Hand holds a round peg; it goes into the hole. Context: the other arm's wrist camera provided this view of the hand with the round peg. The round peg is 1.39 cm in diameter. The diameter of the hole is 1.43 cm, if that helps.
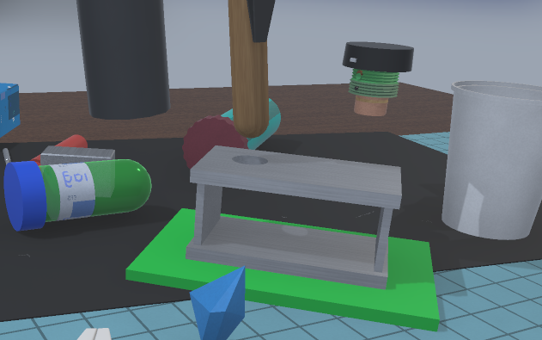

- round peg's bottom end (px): (251, 137)
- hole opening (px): (250, 160)
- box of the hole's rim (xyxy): [232, 155, 268, 164]
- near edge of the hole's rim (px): (249, 164)
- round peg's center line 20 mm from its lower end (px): (249, 85)
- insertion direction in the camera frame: [-0.06, 0.93, 0.38]
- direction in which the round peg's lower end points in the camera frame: [0.06, 0.93, 0.36]
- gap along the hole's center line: 9.0 mm
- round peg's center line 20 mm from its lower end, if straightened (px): (256, 85)
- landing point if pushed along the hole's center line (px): (249, 160)
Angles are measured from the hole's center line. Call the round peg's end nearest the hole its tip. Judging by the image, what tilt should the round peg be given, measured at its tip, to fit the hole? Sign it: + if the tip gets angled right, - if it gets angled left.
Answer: -7°
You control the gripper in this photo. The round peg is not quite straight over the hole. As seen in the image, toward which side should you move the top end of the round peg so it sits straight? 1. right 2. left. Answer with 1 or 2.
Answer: 1
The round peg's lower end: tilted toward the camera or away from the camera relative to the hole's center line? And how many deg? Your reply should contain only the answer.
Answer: 0°
